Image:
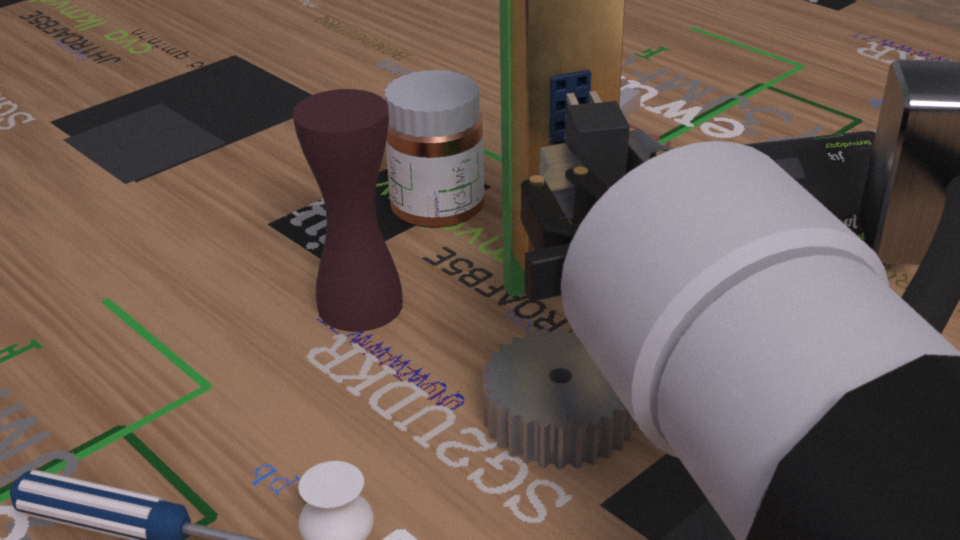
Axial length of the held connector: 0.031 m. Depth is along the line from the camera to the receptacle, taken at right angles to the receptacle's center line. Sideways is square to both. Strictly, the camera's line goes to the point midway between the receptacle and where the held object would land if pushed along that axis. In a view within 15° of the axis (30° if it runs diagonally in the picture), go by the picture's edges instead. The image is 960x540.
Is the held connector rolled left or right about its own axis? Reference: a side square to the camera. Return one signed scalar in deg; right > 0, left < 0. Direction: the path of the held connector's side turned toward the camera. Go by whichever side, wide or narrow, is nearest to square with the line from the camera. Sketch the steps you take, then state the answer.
Across its leading end, its midline runs from [565, 126] to [593, 124]
Square to the camera, that would run from [566, 132] to [592, 119]
So it's rolled about 24° right
So: +24
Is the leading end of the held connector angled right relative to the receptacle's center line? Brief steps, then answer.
Leading end at [579, 125]
30 mm back along its center line: [600, 170]
If it were straight, that would be at [615, 164]
The difference has a component of 15.1 px left
At about 3.04 px/mm, that's 15.1 / 3.04 = 5.0 mm
Its back end leans asin(5.0 / 30) = 10° that way, so its leading end points right
So: yes
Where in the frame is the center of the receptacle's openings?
[571, 114]
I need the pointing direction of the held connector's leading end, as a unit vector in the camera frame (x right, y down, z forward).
[-0.17, -0.60, 0.78]
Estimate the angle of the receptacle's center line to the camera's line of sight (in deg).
36
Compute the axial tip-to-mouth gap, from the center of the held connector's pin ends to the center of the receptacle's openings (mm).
8.4
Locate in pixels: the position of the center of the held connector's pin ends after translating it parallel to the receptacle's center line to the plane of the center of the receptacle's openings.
[570, 115]
